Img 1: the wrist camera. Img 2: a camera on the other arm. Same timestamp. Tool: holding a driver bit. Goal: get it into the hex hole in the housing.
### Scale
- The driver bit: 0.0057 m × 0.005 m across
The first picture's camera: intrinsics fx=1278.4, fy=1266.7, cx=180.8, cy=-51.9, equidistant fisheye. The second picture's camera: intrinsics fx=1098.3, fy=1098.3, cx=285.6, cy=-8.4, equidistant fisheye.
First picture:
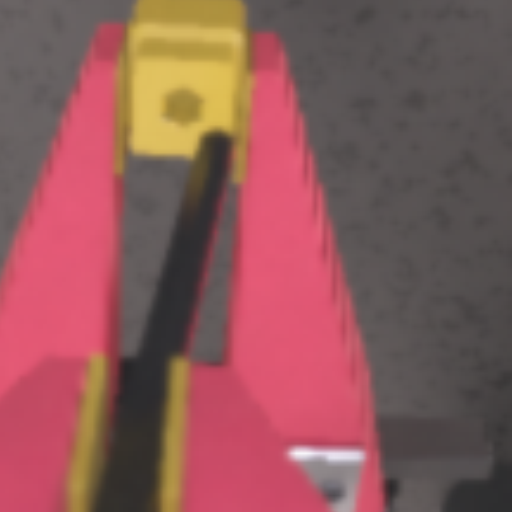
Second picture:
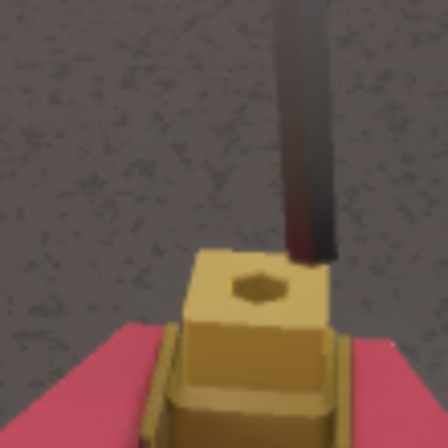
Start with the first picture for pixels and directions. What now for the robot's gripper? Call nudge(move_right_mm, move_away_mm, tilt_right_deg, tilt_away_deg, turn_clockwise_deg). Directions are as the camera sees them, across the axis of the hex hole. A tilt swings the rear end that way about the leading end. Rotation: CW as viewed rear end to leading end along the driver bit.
nudge(-5.4, -2.7, 5, 0, 1)
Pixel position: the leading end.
(217, 143)
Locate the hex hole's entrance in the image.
(182, 108)
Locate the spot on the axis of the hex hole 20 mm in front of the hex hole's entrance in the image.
(176, 172)
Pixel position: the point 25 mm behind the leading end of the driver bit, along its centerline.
(195, 229)
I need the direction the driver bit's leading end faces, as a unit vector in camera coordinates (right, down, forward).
[0.13, -0.29, 0.95]
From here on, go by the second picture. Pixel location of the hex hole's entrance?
(258, 287)
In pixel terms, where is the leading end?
(312, 257)
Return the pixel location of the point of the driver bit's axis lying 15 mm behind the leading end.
(305, 117)
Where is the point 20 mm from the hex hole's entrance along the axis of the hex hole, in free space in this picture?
(265, 108)
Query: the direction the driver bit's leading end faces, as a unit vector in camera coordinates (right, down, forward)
[0.05, 0.97, 0.24]
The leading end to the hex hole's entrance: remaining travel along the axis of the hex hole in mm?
5 mm
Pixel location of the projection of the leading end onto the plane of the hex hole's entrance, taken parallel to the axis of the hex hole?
(309, 303)
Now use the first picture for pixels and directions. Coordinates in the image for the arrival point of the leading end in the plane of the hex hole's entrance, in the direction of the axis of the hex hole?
(218, 127)
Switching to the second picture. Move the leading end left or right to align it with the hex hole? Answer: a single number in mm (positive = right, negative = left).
-5
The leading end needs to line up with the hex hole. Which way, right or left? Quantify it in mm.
5 mm left
